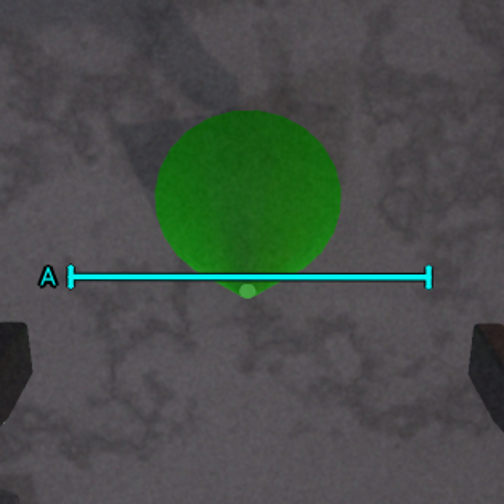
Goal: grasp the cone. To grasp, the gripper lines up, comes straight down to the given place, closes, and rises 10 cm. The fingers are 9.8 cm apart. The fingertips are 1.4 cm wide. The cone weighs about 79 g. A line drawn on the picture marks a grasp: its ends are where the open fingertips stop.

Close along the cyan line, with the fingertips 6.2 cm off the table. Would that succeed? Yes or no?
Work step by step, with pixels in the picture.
Open fingertips: [70, 276] and [428, 277]
Way in: clear.
The fingers overlap it by 0.8 cm from their tips.
Width at the pads: 1.0 cm
Once gripped, the pads press on it about 25° from head-on.
Weight: about 79 g
Center of mass: [247, 220], 0.0 cm horizontally from the middle of where it's gripped
The pads can hold that.
Answer: Yes
